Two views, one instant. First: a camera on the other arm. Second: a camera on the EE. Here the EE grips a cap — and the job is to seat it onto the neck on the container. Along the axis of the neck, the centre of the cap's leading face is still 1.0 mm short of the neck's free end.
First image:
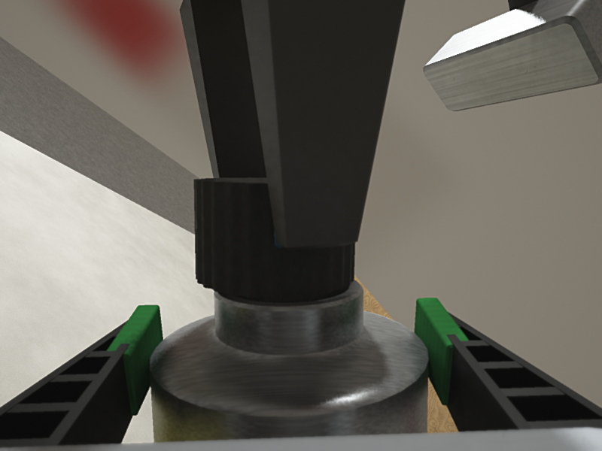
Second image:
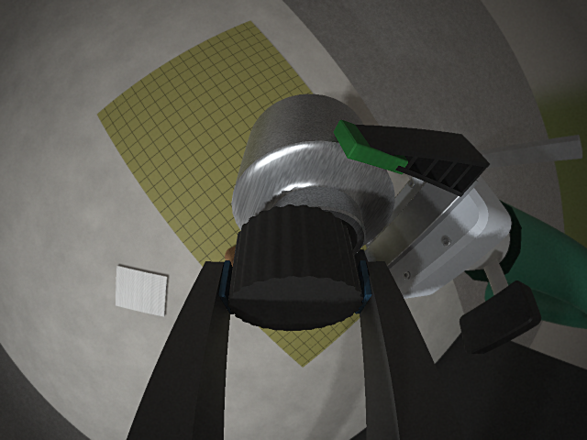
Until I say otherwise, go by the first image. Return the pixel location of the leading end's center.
(275, 275)
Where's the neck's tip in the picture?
(288, 285)
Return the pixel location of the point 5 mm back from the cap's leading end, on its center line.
(275, 258)
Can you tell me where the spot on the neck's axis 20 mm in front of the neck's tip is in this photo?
(287, 214)
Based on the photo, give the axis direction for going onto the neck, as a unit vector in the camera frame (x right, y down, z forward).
[0.02, 0.99, 0.12]
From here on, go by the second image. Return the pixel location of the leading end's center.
(293, 246)
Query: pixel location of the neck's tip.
(316, 243)
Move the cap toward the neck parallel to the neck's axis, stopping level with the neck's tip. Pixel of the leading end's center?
(293, 244)
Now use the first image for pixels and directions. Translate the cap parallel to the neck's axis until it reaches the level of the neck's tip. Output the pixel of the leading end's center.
(275, 278)
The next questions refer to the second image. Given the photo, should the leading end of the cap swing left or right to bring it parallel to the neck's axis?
right
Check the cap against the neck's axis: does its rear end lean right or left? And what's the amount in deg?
right, 1.7°
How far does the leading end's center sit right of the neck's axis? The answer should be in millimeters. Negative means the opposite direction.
-9.7
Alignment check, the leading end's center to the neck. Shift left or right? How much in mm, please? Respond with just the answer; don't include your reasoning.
right, 9.7 mm
